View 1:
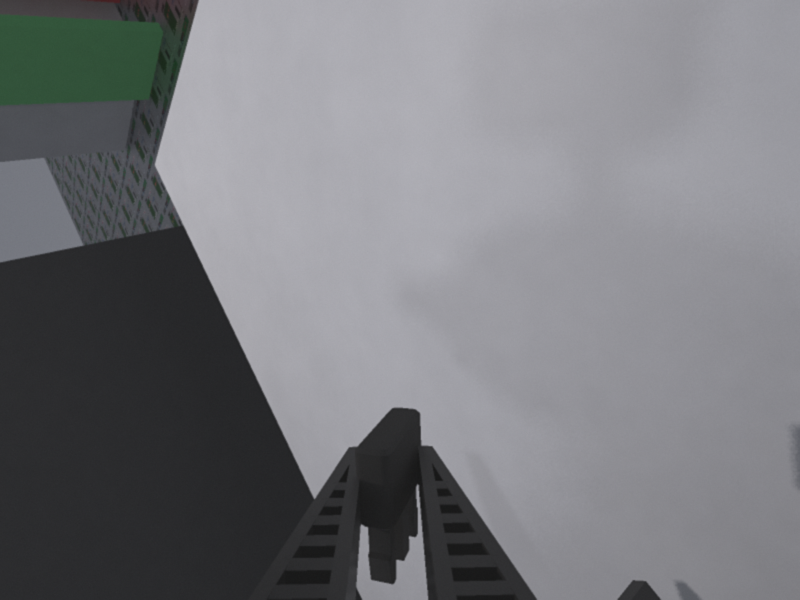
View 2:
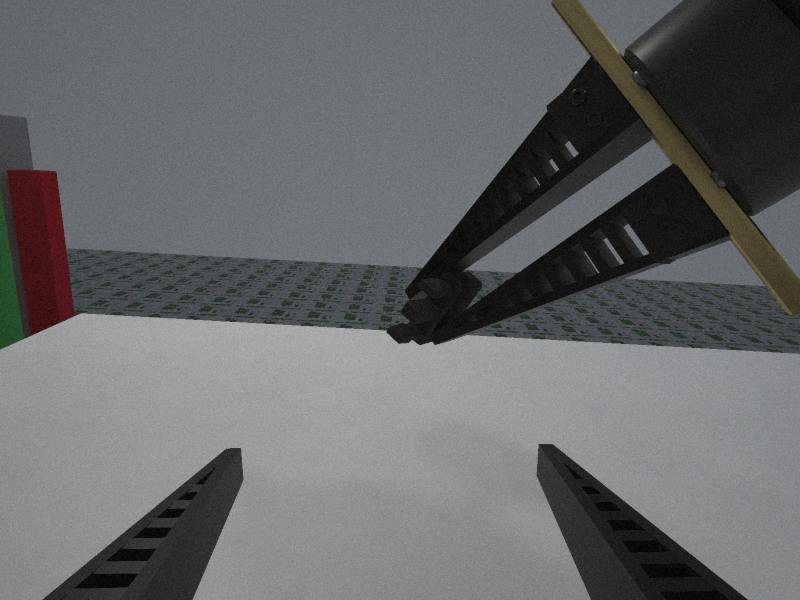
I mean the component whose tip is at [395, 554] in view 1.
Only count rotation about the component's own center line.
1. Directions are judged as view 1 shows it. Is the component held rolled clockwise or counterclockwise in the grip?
clockwise

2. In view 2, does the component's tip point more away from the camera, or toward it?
toward

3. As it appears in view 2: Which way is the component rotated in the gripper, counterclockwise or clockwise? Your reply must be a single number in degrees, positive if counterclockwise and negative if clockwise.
20

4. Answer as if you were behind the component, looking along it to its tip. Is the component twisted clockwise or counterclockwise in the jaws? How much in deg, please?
20° clockwise

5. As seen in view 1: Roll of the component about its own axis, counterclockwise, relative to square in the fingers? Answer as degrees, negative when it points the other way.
-20

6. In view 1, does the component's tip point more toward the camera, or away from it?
away
